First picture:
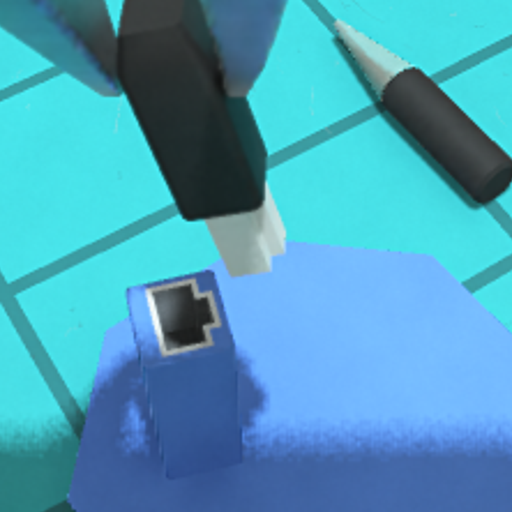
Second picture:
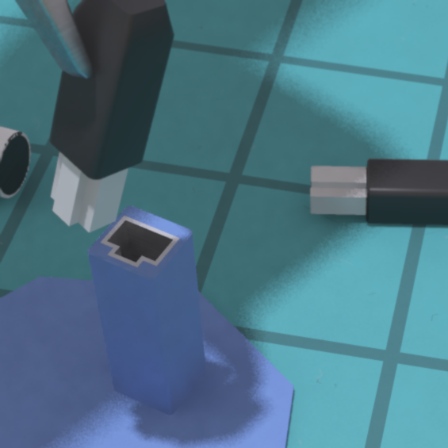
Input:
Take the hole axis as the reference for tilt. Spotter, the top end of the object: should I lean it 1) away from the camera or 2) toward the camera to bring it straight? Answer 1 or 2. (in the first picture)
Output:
2
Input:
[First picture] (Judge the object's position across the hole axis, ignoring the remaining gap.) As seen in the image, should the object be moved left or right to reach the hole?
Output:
Left
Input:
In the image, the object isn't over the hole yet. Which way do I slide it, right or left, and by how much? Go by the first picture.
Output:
Left, 13 mm
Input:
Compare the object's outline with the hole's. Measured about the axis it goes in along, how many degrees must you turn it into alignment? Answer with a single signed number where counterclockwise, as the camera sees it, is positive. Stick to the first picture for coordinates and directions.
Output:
+15.5 degrees
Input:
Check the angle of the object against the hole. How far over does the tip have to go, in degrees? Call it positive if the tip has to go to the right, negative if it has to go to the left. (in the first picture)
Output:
-13.5°
